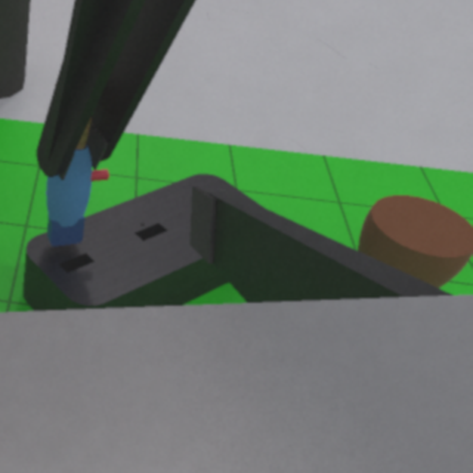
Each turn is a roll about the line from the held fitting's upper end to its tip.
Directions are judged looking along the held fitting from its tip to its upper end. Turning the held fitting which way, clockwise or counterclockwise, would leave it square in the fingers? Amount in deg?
clockwise, 19.8 degrees
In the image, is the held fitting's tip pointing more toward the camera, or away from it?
away
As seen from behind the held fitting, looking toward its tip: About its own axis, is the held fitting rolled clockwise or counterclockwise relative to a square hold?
clockwise
